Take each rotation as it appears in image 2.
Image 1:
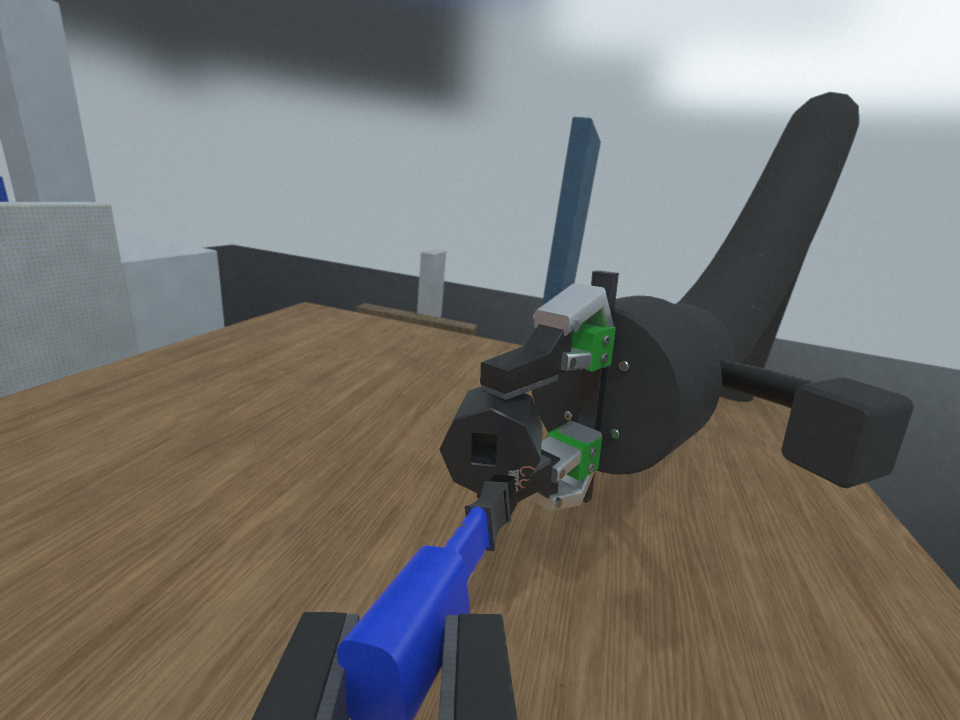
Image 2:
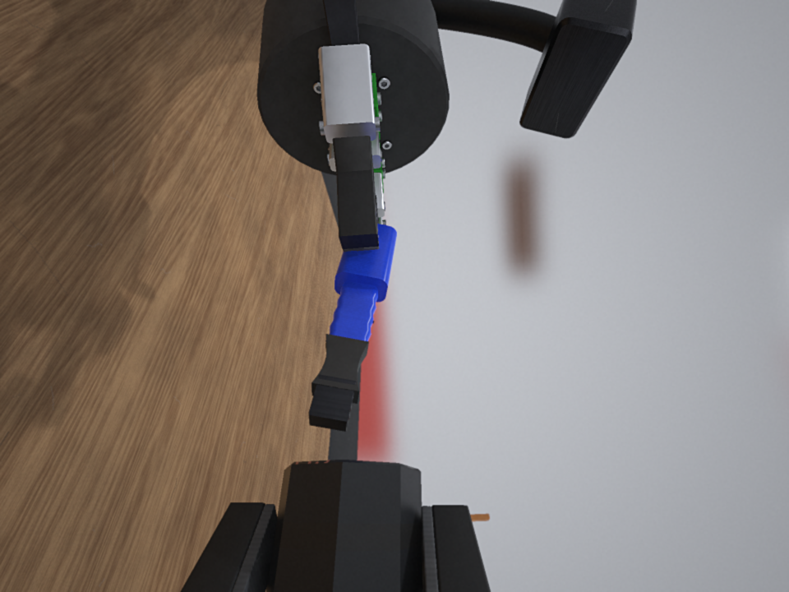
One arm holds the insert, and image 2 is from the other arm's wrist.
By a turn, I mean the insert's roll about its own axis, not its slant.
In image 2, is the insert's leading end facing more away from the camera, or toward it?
Toward

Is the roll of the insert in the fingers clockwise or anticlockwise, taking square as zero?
Clockwise

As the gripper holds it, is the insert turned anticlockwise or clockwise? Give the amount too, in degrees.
7° clockwise
